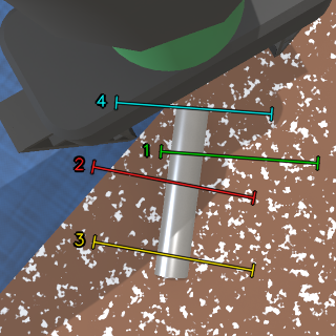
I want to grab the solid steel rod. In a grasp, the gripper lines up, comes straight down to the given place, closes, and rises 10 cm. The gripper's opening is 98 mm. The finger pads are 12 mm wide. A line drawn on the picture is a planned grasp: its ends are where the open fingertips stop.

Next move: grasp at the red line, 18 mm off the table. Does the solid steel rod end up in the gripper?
No.
